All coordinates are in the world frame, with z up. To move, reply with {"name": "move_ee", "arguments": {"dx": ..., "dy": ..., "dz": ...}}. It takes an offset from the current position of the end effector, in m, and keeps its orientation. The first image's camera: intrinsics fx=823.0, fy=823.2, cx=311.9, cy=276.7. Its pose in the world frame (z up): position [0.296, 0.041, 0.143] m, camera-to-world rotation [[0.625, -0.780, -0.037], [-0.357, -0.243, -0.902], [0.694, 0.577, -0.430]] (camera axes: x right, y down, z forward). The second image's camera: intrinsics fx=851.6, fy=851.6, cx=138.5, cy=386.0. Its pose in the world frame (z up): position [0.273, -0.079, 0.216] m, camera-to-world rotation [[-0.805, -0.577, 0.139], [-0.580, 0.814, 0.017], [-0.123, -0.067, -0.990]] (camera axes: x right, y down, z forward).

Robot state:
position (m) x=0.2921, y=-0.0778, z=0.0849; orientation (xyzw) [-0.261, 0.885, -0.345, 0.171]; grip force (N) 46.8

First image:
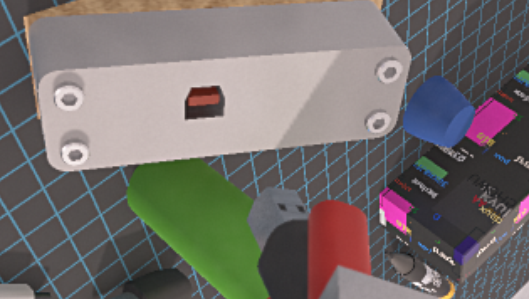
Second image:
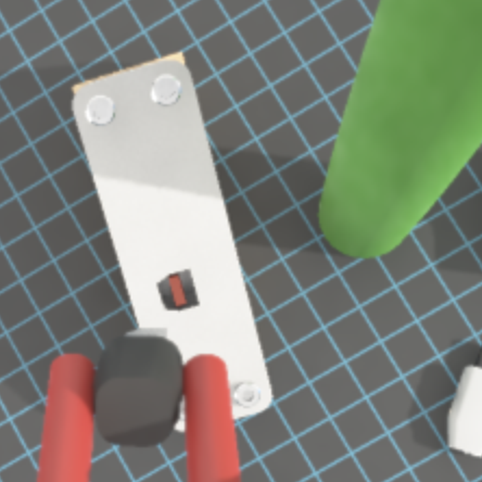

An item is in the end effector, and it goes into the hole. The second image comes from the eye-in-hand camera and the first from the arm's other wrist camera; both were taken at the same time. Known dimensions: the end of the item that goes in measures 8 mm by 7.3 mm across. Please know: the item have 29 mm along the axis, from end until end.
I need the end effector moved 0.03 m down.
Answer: {"name": "move_ee", "arguments": {"dx": 0.0000, "dy": 0.0000, "dz": -0.0300}}
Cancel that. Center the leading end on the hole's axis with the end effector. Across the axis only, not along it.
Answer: {"name": "move_ee", "arguments": {"dx": -0.0059, "dy": -0.0038, "dz": -0.0010}}
